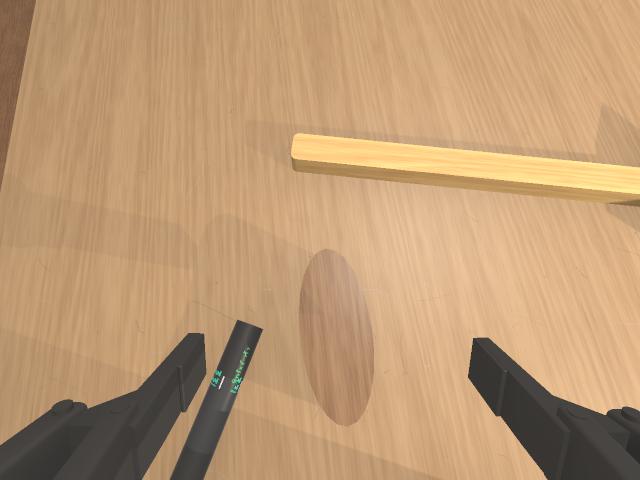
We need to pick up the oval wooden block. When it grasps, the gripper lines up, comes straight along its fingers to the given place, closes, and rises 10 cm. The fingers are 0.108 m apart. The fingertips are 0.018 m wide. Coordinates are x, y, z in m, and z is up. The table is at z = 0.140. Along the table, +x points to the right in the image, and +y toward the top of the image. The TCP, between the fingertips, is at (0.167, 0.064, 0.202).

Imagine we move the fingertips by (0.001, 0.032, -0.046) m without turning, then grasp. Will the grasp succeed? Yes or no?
Yes
